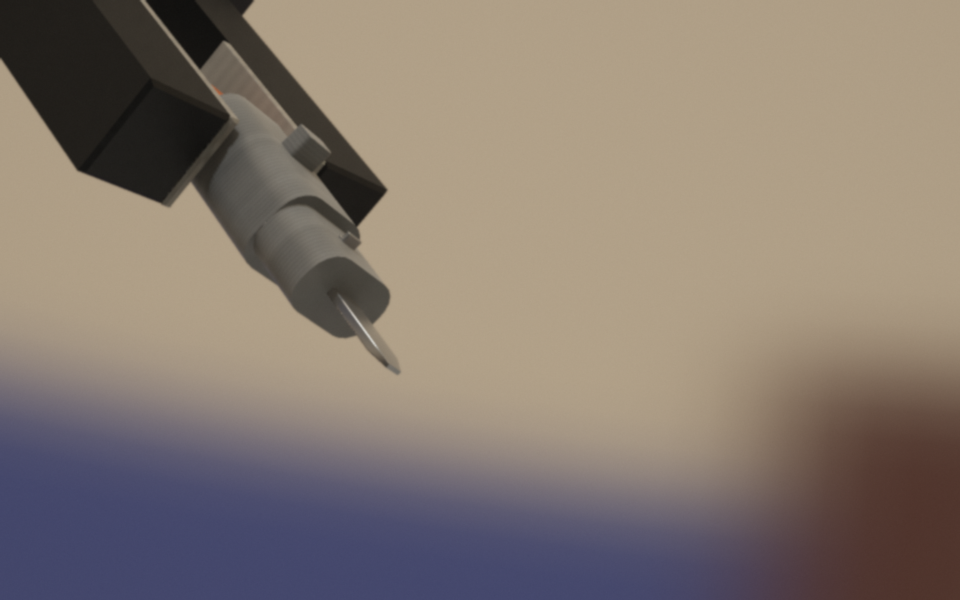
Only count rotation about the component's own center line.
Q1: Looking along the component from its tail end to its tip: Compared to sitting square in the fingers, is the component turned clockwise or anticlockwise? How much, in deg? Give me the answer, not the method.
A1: 9° anticlockwise

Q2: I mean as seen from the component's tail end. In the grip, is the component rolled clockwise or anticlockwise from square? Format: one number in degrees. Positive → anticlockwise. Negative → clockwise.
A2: +9
